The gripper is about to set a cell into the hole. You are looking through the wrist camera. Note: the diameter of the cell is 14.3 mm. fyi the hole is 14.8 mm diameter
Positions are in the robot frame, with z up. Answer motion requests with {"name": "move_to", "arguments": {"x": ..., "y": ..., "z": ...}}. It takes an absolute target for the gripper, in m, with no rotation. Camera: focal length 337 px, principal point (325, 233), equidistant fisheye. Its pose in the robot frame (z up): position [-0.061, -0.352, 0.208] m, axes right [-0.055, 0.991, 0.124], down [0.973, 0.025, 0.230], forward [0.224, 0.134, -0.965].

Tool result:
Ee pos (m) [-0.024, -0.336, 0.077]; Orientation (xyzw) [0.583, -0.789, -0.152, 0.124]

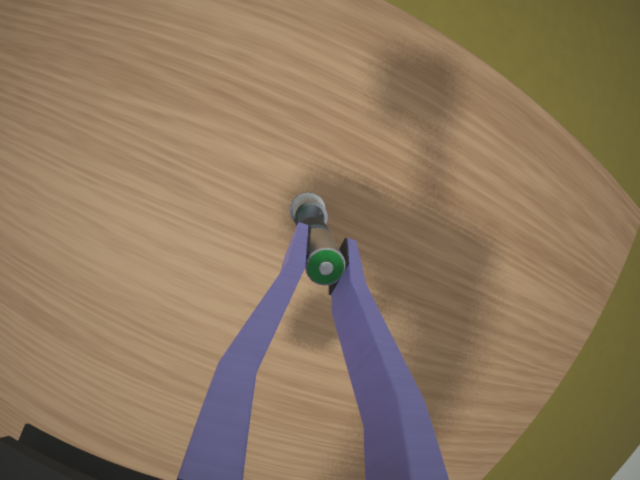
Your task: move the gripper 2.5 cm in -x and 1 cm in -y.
{"name": "move_to", "arguments": {"x": -0.049, "y": -0.346, "z": 0.077}}
